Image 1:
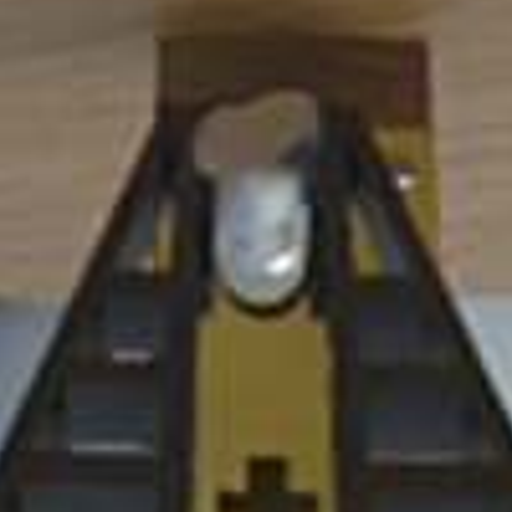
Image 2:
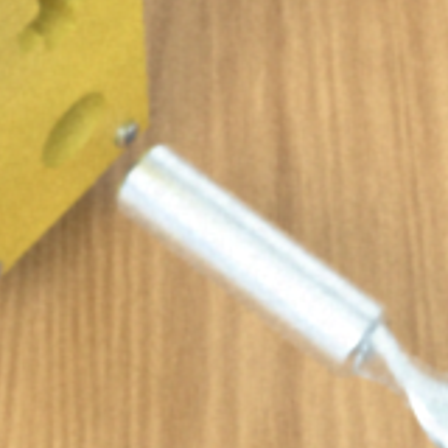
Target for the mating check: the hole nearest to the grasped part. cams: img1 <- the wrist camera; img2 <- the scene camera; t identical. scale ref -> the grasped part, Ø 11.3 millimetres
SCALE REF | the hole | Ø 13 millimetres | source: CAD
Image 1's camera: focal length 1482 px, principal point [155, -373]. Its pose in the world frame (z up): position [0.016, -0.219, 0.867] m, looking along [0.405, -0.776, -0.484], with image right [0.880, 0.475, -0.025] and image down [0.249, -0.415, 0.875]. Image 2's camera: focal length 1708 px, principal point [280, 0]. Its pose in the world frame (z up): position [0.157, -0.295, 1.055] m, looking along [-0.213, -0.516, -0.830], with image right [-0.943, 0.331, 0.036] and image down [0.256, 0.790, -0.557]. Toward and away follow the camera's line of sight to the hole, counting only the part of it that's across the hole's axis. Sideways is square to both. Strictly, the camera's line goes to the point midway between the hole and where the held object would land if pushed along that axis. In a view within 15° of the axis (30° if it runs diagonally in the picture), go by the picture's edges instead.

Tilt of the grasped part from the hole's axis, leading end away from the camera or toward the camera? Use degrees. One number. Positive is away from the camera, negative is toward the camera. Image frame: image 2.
-0.2
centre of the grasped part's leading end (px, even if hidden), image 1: [260, 258]
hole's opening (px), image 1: [265, 270]
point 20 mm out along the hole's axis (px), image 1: [265, 253]
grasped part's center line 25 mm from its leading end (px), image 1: [259, 234]
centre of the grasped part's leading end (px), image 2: [138, 173]
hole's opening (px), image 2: [73, 130]
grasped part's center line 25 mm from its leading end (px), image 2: [279, 280]
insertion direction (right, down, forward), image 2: [-0.78, -0.53, 0.32]
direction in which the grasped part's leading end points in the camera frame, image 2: [-0.78, -0.53, 0.32]
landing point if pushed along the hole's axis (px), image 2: [76, 127]
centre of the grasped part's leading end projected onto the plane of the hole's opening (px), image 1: [260, 267]
